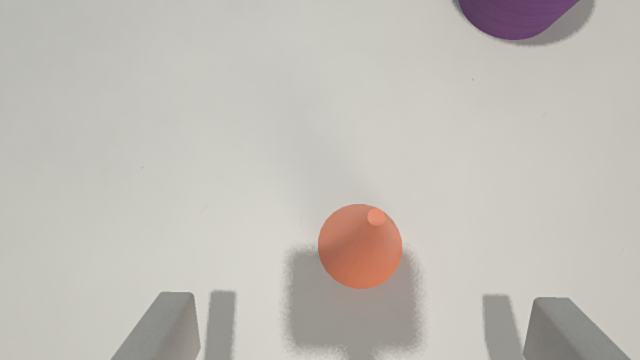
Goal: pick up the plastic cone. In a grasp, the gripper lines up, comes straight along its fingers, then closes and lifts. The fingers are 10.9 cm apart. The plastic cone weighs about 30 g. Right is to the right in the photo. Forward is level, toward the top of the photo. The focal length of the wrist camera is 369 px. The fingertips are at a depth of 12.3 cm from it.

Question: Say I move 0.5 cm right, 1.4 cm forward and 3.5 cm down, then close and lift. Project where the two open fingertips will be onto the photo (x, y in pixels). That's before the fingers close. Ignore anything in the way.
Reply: (240, 280) and (491, 284)

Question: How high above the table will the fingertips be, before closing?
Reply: 1.1 cm

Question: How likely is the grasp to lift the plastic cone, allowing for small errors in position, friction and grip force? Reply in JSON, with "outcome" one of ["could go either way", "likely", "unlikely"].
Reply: {"outcome": "unlikely"}
